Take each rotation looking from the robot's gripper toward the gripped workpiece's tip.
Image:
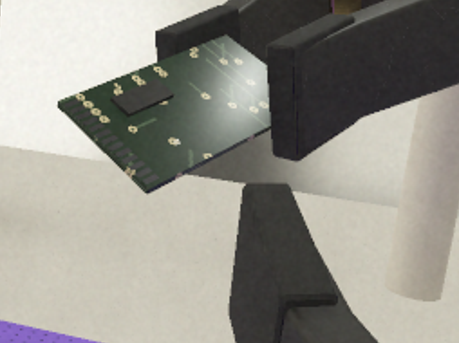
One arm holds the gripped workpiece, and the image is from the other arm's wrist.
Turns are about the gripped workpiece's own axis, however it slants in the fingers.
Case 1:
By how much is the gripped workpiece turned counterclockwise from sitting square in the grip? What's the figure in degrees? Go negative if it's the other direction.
28.3

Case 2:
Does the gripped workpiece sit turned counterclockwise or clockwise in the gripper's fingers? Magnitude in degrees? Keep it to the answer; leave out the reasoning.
counterclockwise, 28.3 deg
